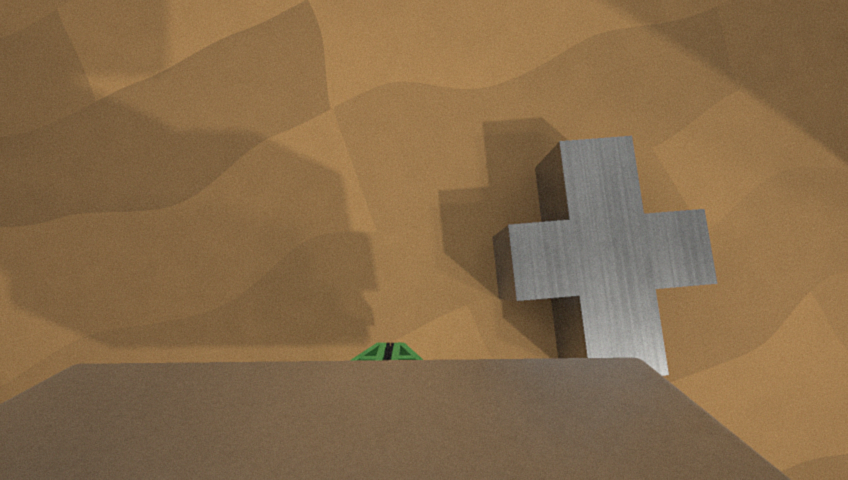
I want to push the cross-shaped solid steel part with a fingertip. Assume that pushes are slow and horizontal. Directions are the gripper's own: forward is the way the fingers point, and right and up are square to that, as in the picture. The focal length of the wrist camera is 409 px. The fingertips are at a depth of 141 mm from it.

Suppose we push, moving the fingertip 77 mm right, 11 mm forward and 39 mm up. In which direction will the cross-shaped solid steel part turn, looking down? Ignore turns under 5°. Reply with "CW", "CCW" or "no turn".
CW

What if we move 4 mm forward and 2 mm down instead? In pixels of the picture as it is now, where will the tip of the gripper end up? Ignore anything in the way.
(391, 350)

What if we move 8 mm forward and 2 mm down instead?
(392, 346)

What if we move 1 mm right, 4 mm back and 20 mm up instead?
(391, 298)
